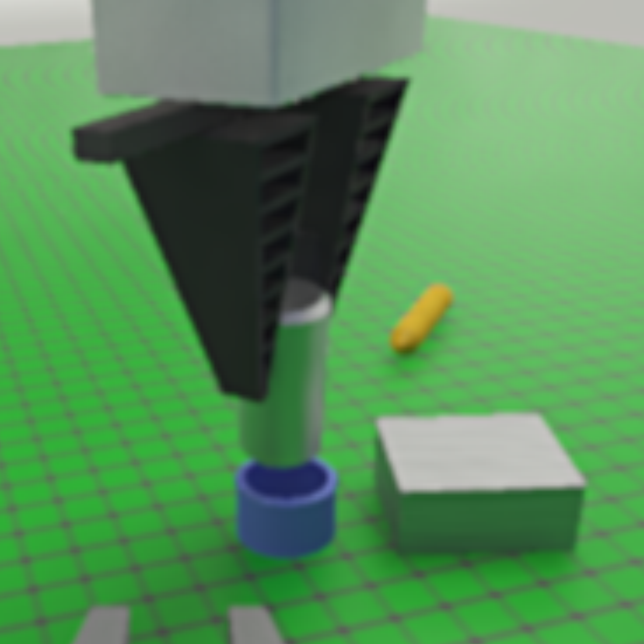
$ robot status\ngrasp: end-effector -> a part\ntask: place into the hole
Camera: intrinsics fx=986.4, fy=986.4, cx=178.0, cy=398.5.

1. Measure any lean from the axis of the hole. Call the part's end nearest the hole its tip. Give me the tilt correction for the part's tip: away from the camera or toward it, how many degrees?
Toward the camera, 7°
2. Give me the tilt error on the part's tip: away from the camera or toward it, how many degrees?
Away from the camera, 7°
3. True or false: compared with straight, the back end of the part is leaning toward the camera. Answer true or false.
true
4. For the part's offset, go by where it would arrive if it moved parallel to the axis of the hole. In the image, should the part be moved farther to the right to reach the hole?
Yes
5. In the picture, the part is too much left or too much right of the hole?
Too much left
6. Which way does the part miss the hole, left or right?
left
